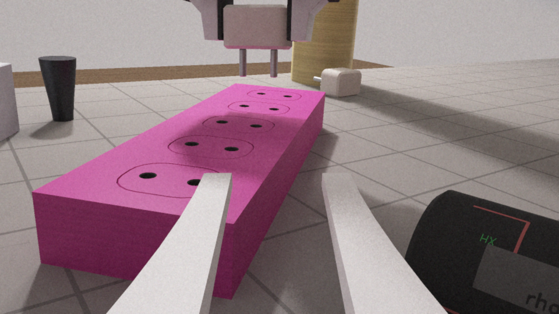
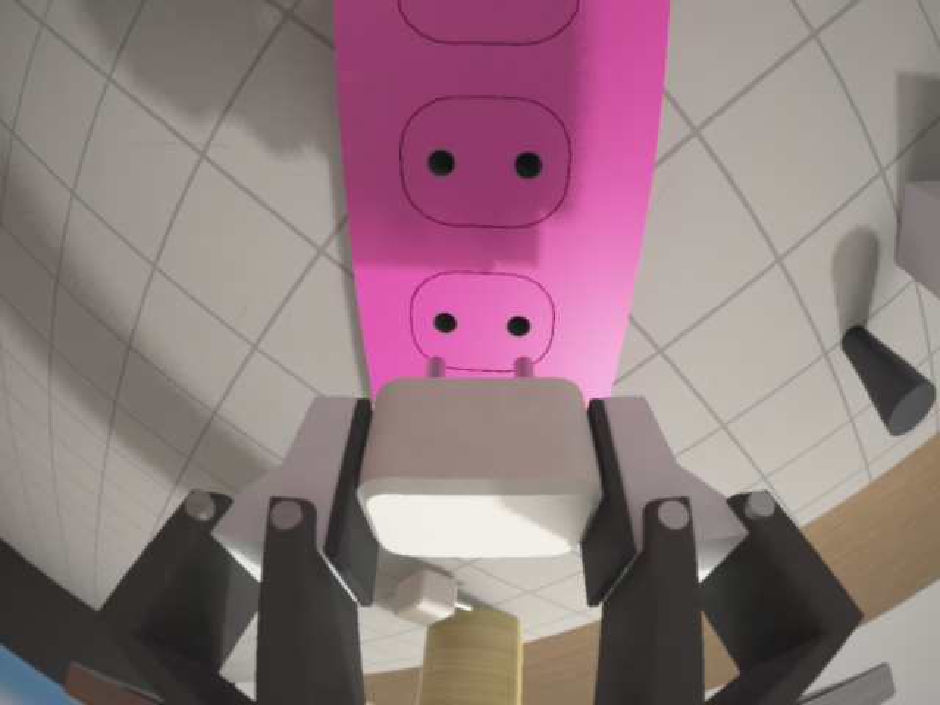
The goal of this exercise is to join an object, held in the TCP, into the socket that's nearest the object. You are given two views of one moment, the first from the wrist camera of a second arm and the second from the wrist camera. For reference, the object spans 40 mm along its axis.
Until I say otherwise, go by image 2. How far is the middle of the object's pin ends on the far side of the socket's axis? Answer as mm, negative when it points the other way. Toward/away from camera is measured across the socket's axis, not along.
-2

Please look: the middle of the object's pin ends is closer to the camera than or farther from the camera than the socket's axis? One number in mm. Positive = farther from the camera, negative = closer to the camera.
-2

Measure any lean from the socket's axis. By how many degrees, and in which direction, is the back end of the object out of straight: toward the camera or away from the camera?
5°, away from the camera

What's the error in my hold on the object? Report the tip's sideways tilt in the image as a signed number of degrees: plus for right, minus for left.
-4°

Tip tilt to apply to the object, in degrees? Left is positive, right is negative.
-4°
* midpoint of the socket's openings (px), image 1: [259, 107]
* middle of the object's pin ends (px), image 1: [258, 76]
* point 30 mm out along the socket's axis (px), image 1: [261, 58]
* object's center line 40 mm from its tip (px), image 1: [258, 7]
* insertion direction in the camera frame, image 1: [-0.06, 0.94, 0.32]
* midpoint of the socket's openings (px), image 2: [481, 324]
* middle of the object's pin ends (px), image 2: [479, 362]
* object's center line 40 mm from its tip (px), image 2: [479, 528]
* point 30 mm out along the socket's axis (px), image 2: [472, 402]
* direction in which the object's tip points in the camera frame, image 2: [0.00, -0.66, 0.75]
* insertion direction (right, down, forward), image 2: [0.07, -0.58, 0.81]
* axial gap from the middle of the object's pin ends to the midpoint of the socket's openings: 19 mm
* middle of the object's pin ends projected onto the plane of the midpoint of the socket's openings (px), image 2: [484, 317]
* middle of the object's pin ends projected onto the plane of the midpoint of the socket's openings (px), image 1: [256, 108]

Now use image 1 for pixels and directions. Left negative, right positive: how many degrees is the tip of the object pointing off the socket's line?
2°

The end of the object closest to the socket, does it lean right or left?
It leans right.
